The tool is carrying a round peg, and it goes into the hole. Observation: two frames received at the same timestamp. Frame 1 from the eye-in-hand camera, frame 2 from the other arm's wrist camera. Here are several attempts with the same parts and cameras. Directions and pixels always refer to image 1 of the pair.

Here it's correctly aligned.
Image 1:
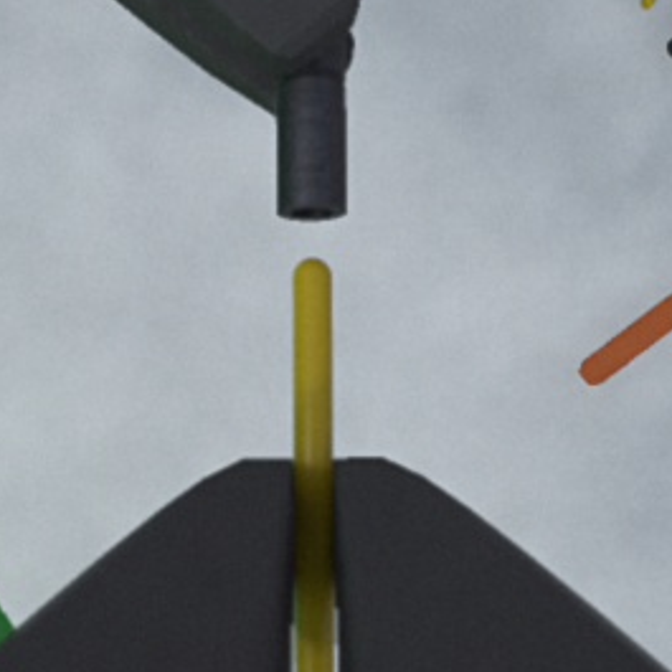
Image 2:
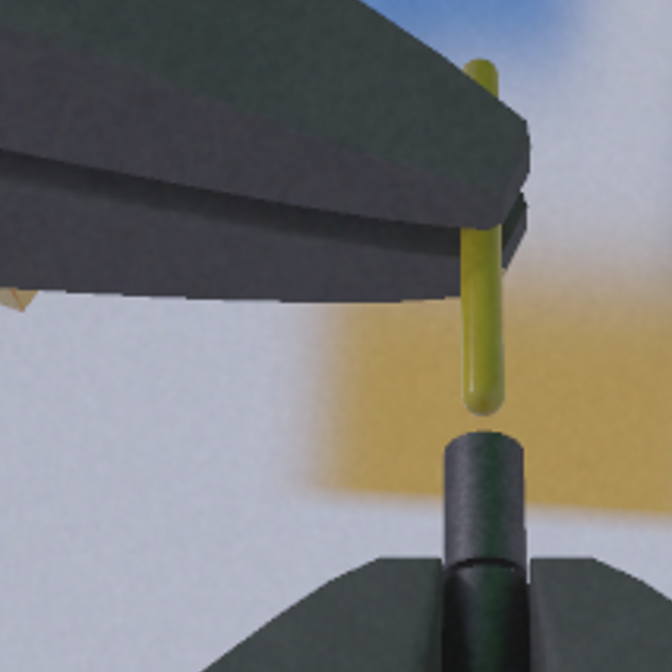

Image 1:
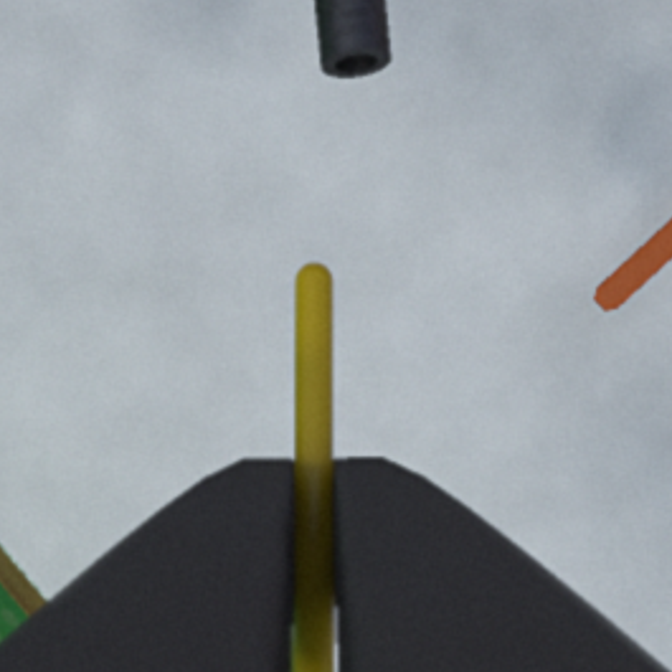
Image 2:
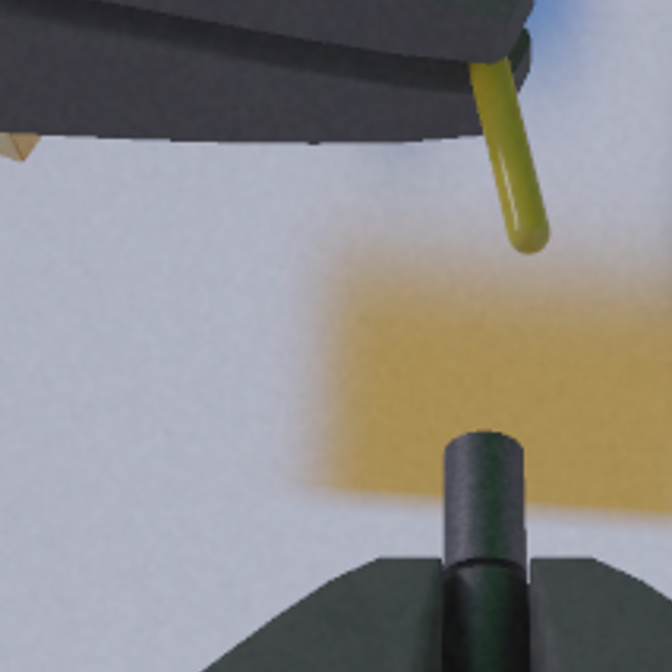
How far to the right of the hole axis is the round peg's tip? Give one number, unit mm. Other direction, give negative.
-8.4

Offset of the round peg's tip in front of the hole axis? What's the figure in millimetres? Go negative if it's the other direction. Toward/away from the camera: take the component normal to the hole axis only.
-5.8

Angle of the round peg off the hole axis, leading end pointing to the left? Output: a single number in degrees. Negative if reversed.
-5

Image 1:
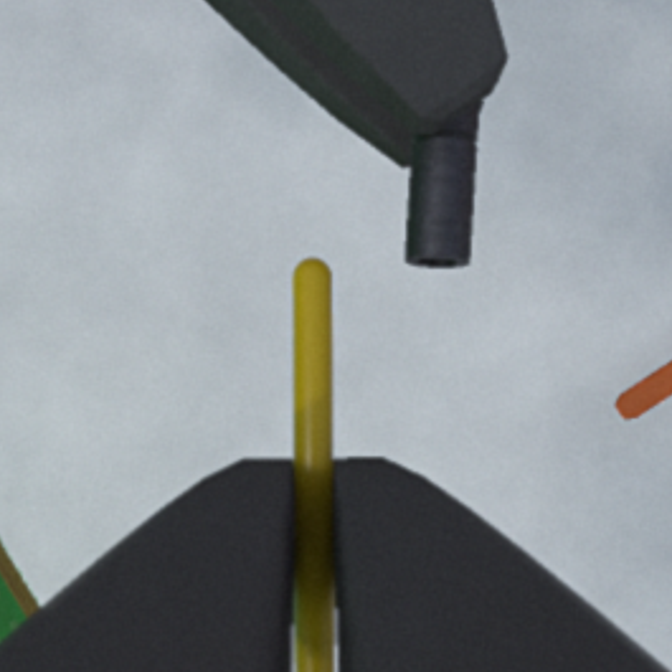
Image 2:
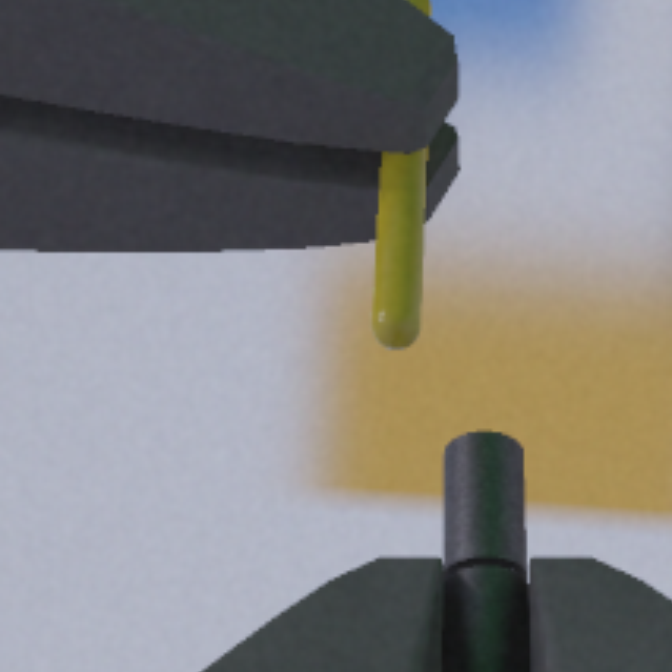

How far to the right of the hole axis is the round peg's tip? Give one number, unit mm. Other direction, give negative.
-17.4

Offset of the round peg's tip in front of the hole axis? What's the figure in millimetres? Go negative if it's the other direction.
10.6

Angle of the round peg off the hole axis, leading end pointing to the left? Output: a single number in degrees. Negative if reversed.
4

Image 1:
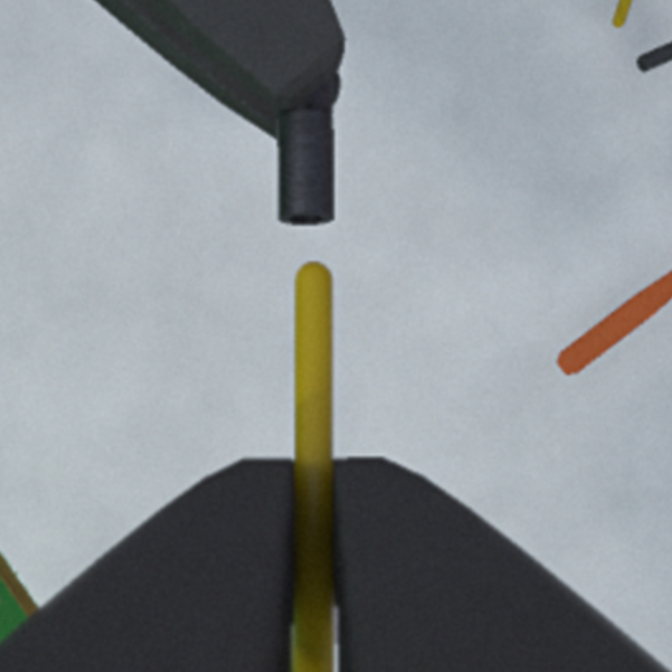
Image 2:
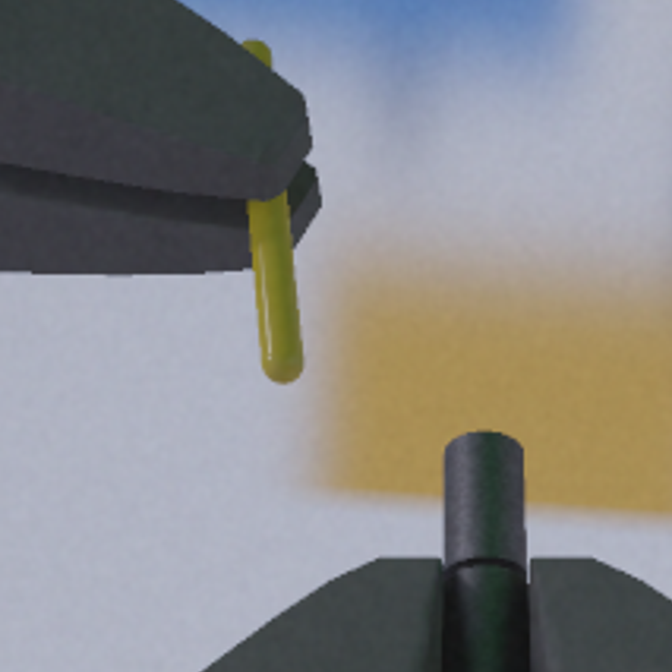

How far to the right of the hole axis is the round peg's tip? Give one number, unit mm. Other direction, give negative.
1.1

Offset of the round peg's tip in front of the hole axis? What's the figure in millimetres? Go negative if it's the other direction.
25.0

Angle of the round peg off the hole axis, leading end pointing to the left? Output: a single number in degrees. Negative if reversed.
0
